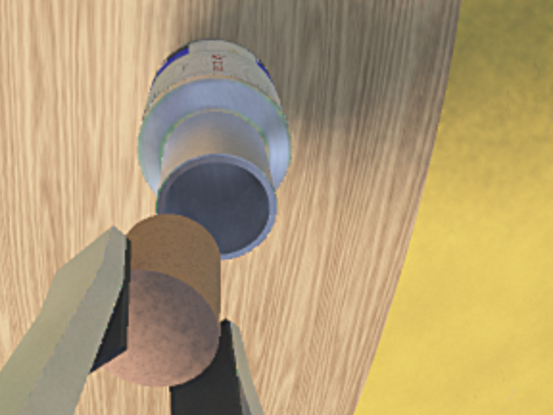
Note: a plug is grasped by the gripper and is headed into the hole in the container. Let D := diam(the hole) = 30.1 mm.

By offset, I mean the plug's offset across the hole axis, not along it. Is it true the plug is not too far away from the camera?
No
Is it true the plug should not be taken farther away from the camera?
Yes
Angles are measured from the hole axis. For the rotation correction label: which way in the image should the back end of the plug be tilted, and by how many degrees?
Right, 5°
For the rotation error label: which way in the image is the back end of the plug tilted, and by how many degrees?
Left, 5°
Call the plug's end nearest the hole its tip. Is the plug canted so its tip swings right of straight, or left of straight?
Right
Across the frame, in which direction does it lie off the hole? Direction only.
left
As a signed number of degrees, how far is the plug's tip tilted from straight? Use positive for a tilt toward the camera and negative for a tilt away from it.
-6°
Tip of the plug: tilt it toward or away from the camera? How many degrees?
Toward, 6°
